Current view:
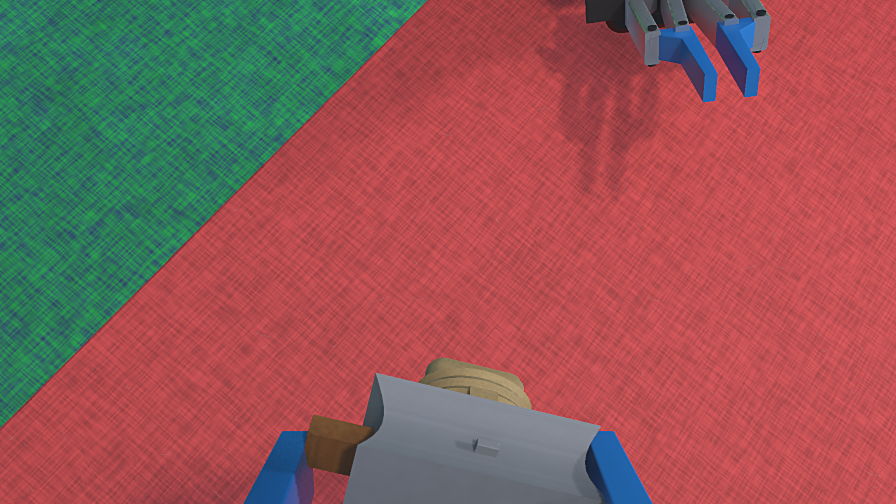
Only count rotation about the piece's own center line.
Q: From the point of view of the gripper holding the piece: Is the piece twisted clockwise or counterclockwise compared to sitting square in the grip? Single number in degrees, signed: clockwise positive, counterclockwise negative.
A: 14
